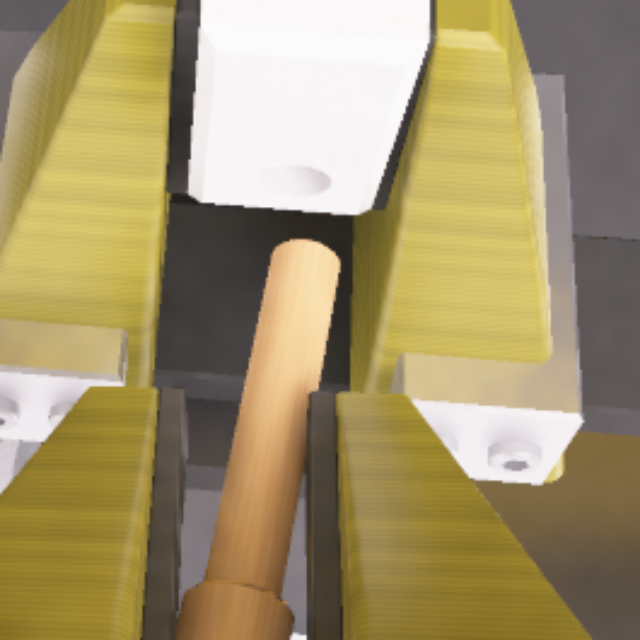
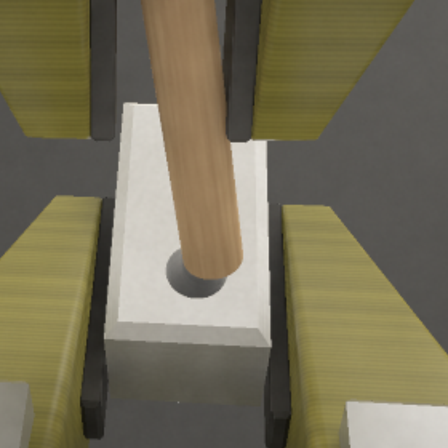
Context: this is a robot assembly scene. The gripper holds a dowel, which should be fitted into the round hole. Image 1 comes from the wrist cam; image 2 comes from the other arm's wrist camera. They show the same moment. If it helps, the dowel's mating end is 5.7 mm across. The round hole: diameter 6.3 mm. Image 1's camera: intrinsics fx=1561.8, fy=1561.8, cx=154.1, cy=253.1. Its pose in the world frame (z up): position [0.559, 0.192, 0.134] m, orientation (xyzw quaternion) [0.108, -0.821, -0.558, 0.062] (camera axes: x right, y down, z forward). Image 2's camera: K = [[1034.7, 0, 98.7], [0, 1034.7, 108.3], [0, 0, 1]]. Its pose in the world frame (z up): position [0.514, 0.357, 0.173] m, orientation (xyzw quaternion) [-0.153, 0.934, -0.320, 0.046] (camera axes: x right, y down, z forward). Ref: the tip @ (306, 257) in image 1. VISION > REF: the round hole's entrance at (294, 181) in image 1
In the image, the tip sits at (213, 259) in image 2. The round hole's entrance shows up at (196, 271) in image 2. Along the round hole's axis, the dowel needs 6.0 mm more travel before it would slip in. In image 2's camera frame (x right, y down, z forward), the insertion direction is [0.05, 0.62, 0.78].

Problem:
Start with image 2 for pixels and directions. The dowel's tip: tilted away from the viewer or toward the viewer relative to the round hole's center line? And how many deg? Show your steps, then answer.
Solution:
If it were straight, the dowel would be seen about 30° from end-on
It's seen about 44° from end-on
Its rear end leans 44 - 30 = 14° away from the viewer, so its tip points toward the viewer
=> toward, 14 degrees

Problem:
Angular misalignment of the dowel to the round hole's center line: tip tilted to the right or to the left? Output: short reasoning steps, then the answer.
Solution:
Tip at (213, 259)
20 mm back along its center line: (190, 93)
If it were straight, that would be at (221, 134)
The difference has a component of 33.9 px to the left
At about 12.26 px/mm, that's 33.9 / 12.26 = 2.8 mm
Its rear end leans asin(2.8 / 20) = 8° that way, so its tip points to the right
=> right

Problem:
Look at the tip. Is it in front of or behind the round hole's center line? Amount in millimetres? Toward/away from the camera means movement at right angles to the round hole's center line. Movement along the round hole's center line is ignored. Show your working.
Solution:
Image 2: tip at (213, 259), round hole at (196, 271)
Image 1: tip at (306, 257), round hole at (294, 181)
Let g be the gap along the axis, d the offset away from image 2's camera, and s the offset to the right in image 2
s ≈ 1.6 mm
In image 2 it looks 1.1 mm out along the axis: 0.49 g + 0.87 d - 0.01 s = 1.1
In image 1 it looks 6.4 mm out along the axis: 0.91 g - 0.42 d + 0.04 s = 6.4
Solving: g = 6.0 mm, d = -2.1 mm
=> in front, 2.1 mm
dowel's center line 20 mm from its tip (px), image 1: (266, 464)
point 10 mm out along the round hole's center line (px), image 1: (288, 291)
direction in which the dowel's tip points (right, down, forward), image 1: [0.21, -0.79, 0.58]
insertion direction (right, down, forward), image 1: [0.08, -0.92, 0.37]
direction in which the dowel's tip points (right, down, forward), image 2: [0.16, 0.79, 0.60]
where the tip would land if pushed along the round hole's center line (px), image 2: (211, 290)
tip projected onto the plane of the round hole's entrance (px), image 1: (310, 192)

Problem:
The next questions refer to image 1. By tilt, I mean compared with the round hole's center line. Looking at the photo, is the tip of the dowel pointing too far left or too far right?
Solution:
It's pointing too far right.

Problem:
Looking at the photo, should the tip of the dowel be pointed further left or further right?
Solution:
It should be pointed further left.

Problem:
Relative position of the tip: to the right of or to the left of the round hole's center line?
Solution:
right

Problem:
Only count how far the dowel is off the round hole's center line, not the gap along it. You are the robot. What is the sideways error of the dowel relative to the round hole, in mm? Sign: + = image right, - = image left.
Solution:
+1.4 mm
